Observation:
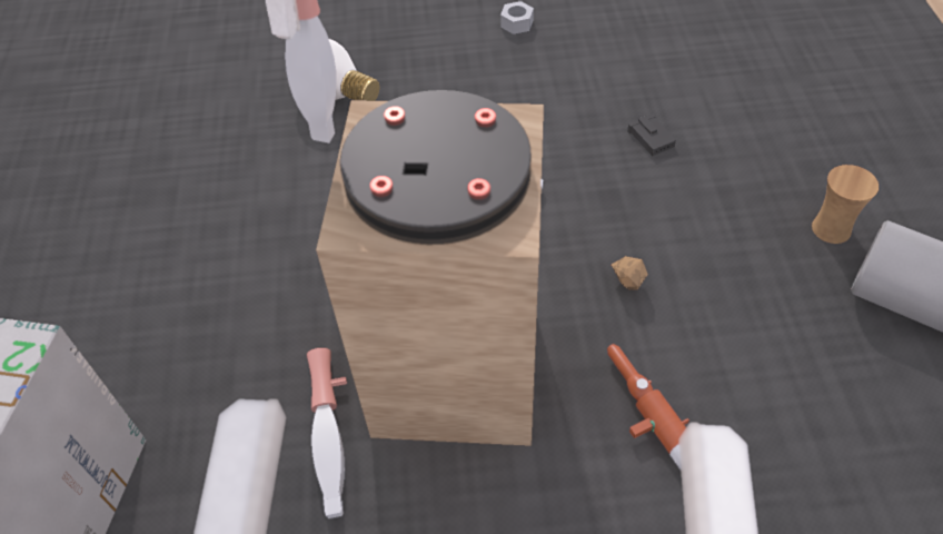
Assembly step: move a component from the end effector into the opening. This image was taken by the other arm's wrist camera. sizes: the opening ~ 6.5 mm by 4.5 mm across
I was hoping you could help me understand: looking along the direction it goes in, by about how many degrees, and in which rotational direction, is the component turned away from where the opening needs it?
10.8° clockwise
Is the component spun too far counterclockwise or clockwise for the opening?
Clockwise
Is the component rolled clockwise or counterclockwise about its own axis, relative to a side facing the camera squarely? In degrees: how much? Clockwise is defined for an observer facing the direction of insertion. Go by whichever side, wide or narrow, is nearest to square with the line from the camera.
clockwise, 27.8°
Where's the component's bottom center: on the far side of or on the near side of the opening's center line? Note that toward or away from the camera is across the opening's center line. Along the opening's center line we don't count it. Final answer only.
far side
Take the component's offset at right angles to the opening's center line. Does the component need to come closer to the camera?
Yes.
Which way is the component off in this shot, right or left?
It's off to the left.
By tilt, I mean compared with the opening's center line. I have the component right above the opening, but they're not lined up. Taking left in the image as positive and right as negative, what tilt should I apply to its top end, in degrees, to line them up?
2.7°
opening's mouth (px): (415, 168)
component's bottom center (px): (323, 137)
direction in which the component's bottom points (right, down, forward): [-0.01, 0.62, 0.79]
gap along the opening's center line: 0.2 mm
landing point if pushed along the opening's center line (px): (323, 138)
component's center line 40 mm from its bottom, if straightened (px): (295, 22)
